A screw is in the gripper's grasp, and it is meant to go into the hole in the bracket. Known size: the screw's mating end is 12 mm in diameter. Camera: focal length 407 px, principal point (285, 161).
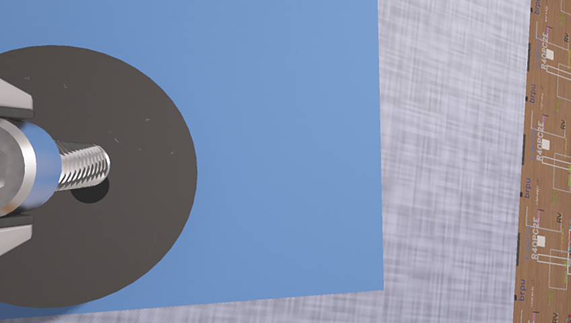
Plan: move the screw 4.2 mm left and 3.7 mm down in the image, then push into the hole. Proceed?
Not yet. Tilt the screw's rear end 21° right and 6° up in the image, pivoting on its tip. Then make that move, and slide it straight in.
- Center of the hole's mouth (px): (89, 185)
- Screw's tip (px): (89, 165)
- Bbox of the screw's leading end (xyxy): [68, 143, 110, 186]
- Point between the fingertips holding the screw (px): (21, 166)
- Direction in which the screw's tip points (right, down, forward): [0.02, 0.00, 1.00]

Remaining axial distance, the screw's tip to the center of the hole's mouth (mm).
Unclear when looking along the axis: probably 27 to 45 mm. A side view would settle it.
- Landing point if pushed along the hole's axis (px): (102, 175)
